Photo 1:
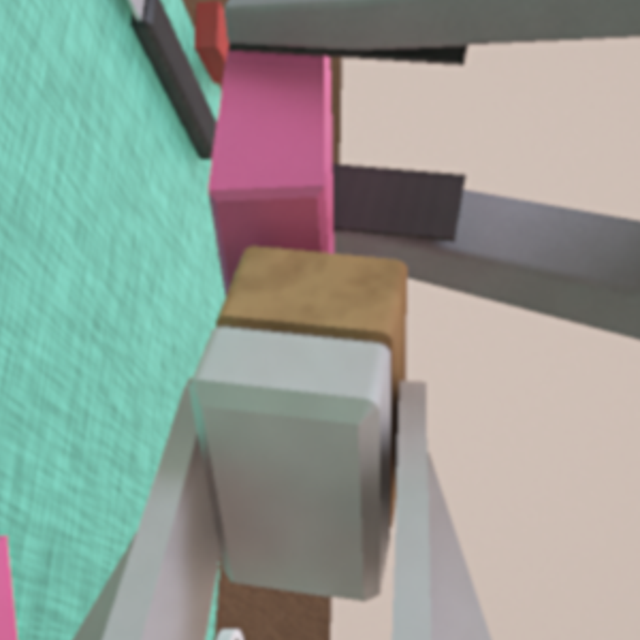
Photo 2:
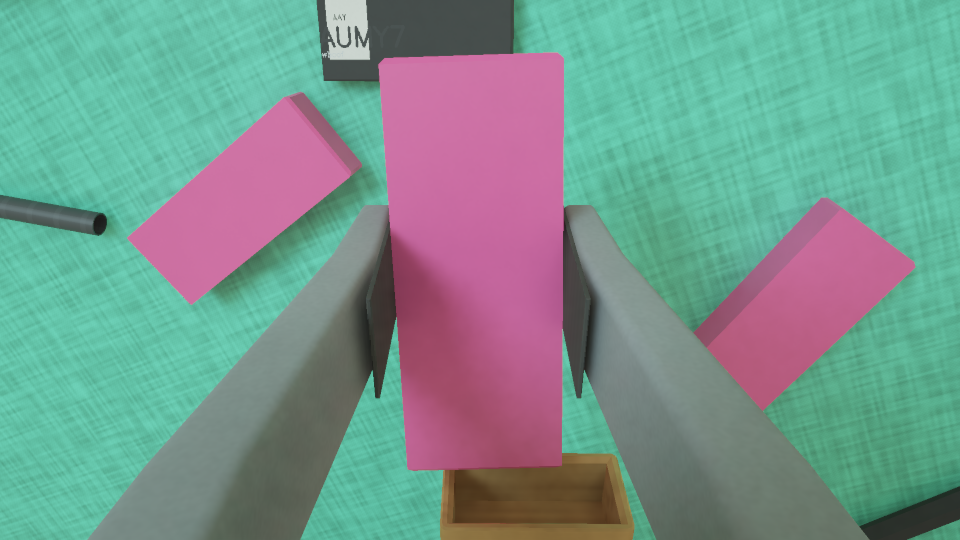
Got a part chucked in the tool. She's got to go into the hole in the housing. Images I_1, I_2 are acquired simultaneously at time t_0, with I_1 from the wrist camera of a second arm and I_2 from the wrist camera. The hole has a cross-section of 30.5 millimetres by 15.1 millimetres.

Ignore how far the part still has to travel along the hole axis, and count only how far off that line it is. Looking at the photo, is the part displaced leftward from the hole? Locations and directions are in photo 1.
Yes
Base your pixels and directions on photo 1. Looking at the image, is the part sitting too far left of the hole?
Yes
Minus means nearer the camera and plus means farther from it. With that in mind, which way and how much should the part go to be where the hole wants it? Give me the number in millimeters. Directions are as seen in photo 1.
+7.1 mm
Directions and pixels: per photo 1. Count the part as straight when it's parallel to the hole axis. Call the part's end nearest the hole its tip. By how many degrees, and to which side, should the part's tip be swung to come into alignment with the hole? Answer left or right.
12 degrees, left
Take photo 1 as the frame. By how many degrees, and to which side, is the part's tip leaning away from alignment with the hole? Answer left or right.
12 degrees, right
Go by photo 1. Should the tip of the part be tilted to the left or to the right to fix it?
The tip should be tilted to the left.
